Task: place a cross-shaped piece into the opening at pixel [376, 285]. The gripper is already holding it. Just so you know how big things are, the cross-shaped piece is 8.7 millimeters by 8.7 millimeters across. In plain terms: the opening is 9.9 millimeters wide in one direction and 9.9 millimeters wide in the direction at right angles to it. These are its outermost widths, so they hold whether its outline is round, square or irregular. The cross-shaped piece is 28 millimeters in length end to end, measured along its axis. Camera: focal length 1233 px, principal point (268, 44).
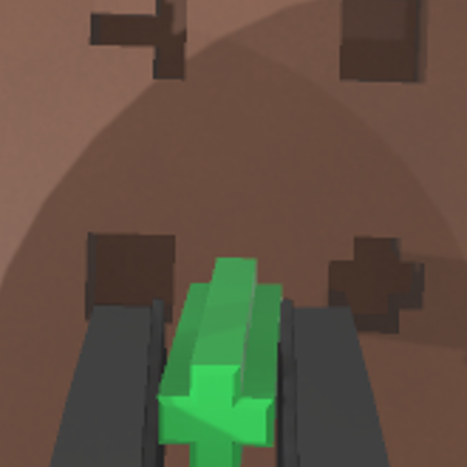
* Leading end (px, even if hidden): (236, 300)
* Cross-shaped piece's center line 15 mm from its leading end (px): (226, 357)
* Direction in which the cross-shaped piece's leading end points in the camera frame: [0.03, -0.12, 0.99]
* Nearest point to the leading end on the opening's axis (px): (385, 300)
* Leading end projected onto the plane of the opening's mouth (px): (236, 284)
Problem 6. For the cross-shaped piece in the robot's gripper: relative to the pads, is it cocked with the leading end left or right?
Right
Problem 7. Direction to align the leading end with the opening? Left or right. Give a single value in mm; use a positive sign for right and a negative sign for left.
14.4
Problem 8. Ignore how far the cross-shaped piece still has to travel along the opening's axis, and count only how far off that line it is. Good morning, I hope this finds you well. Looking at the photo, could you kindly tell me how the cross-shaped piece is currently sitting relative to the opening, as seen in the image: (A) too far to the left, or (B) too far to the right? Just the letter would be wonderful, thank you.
A
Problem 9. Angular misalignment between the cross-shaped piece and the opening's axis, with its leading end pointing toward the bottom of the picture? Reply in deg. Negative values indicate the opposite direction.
-7.0
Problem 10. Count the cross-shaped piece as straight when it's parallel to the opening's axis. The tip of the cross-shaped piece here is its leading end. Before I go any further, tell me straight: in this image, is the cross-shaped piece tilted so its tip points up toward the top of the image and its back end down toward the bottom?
Yes
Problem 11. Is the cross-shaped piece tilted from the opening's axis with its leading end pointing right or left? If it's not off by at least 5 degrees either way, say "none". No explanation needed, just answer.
none
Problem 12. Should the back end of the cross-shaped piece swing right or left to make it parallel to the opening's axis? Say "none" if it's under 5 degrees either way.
none
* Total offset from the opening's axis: 14.4 mm
